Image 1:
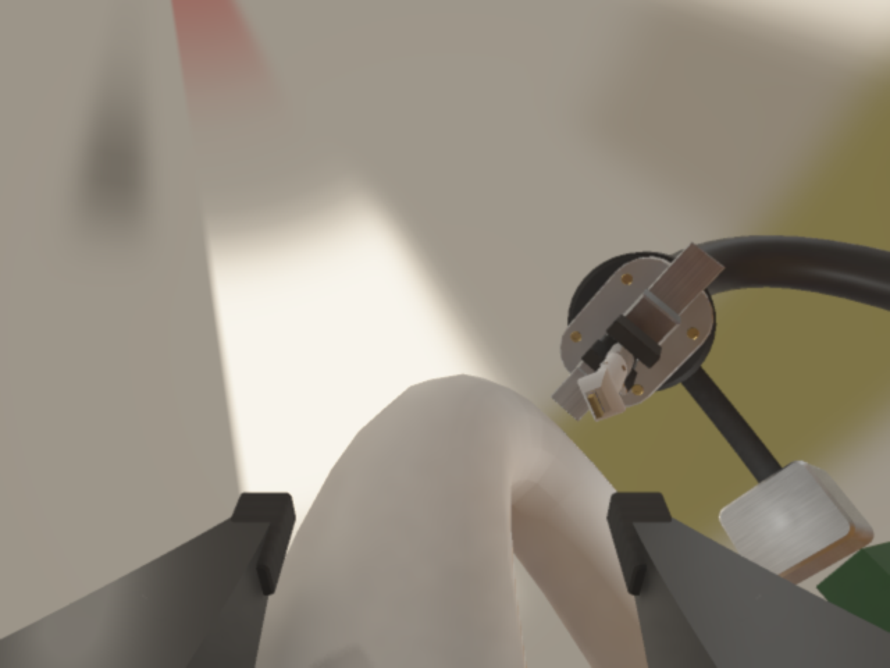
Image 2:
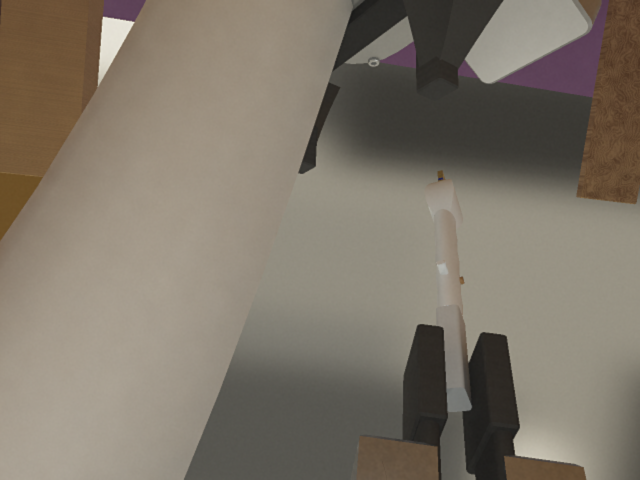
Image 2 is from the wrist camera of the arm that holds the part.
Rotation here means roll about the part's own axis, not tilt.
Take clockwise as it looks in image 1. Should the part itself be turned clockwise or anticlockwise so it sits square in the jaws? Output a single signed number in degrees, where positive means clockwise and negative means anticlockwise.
-25

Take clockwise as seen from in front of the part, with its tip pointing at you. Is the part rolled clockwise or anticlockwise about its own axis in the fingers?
Clockwise
